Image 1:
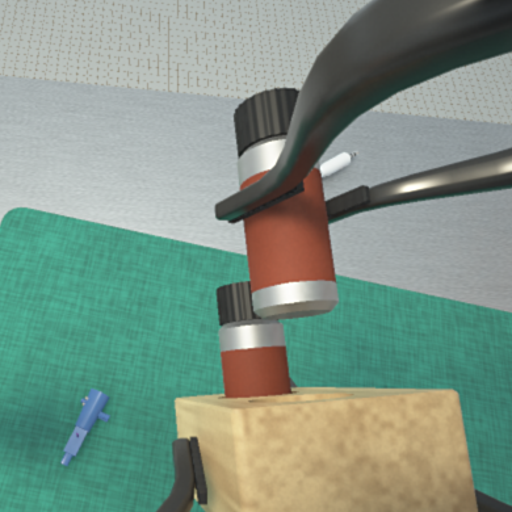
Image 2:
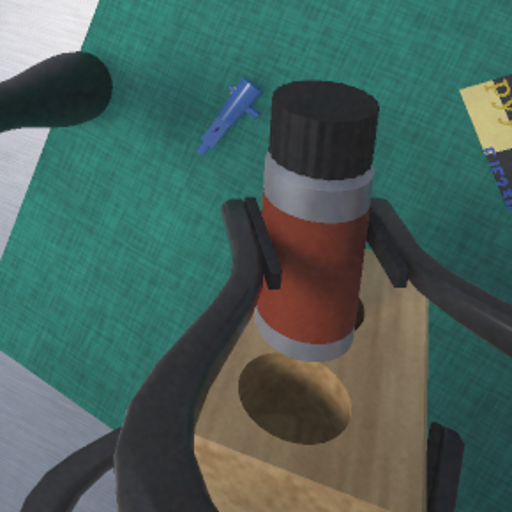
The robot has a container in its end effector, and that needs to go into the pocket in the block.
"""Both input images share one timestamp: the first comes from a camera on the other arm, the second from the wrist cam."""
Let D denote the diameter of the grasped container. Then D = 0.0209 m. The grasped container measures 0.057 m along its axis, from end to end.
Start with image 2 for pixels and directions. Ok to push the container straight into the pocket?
Not yet. Move the container 2.4 mm further from the camera. Then push it straight in.
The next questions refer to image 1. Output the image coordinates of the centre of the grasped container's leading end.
(296, 315)
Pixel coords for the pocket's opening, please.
(299, 397)
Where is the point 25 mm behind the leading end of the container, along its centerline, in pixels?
(284, 221)
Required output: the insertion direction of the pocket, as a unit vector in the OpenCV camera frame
[0.08, 0.99, -0.13]
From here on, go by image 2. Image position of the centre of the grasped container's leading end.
(302, 331)
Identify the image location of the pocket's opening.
(293, 394)
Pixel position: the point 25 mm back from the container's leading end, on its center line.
(311, 236)
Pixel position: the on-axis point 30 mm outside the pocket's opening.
(303, 290)
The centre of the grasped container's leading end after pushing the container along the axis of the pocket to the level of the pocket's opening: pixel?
(295, 403)
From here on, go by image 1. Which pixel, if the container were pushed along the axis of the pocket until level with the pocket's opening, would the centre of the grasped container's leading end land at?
(306, 397)
